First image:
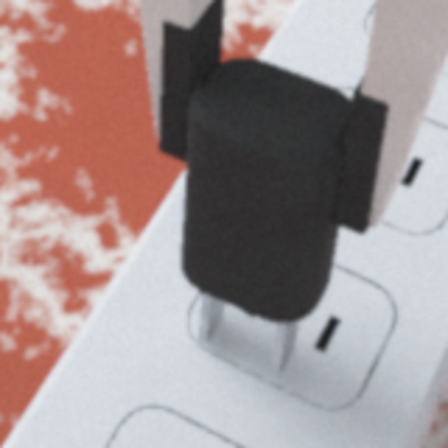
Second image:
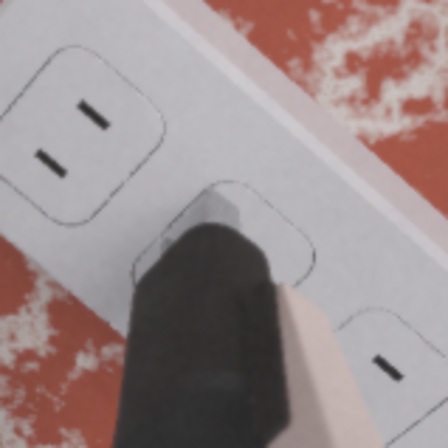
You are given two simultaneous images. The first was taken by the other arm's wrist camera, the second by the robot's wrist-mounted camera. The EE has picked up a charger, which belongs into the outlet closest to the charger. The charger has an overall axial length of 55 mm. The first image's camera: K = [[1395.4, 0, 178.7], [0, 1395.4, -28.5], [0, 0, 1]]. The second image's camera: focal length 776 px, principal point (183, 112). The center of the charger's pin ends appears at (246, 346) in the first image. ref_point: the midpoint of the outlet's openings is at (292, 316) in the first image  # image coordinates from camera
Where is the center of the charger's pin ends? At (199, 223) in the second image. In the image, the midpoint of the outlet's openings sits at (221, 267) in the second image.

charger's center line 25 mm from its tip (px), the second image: (200, 304)
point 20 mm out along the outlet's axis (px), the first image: (301, 252)

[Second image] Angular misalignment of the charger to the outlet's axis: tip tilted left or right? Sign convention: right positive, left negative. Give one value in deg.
-7.8

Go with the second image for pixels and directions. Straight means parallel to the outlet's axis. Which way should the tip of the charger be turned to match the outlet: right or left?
Right
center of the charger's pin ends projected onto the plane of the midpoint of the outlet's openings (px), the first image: (246, 348)
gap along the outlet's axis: 1 mm

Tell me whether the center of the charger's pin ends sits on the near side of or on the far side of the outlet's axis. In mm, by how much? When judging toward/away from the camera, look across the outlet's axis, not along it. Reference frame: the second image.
8 mm to the near side

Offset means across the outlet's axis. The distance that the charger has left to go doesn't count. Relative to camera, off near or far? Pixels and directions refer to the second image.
Near
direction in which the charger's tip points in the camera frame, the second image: [0.01, -0.35, 0.94]

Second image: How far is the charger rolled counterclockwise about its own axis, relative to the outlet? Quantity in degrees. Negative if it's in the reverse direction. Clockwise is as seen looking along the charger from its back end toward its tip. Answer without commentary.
+1.2

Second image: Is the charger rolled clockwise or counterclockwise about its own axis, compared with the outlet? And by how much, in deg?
1.2 deg counterclockwise
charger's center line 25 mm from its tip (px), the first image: (257, 246)

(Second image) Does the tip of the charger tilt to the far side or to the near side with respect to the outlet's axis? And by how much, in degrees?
1.6 deg to the near side
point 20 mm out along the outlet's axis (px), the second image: (209, 327)
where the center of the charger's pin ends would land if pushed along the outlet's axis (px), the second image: (200, 222)
